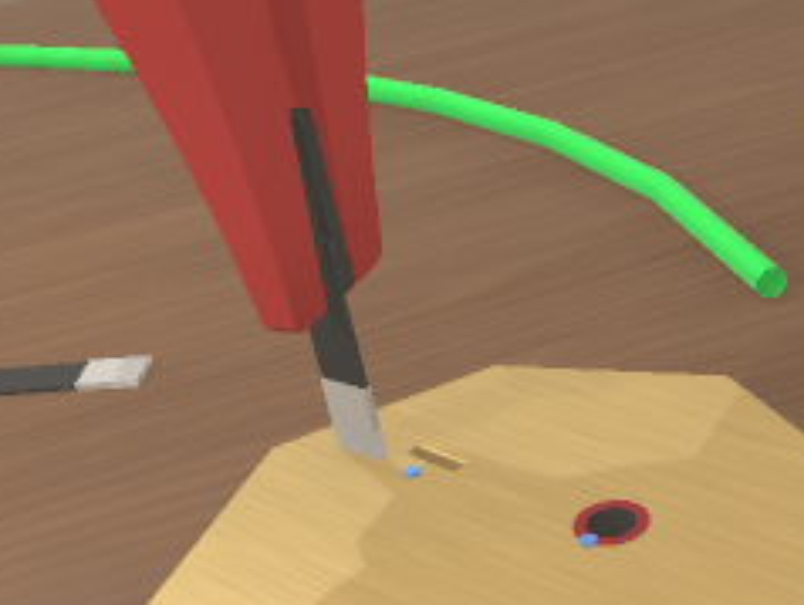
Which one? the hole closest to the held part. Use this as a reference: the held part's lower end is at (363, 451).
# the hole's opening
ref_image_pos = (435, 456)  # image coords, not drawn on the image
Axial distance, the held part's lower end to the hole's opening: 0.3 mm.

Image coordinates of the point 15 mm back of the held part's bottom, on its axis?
(335, 346)
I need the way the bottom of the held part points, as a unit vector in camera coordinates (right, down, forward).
[0.17, 0.88, 0.44]
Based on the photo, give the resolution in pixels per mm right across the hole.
8.3
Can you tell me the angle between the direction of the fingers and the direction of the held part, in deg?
0°
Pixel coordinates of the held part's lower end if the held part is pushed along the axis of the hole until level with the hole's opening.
(363, 453)
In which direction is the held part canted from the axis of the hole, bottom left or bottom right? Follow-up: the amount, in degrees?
Right, 2°
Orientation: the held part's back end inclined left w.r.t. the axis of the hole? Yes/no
Yes
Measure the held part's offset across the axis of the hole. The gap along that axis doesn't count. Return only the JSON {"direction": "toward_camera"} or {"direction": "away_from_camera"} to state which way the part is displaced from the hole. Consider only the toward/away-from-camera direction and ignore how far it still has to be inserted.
{"direction": "away_from_camera"}
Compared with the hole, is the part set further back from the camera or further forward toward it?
Further back
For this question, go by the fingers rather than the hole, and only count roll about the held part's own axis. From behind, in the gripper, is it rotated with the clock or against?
with
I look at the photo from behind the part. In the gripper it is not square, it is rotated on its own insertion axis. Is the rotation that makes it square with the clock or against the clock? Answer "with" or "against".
against
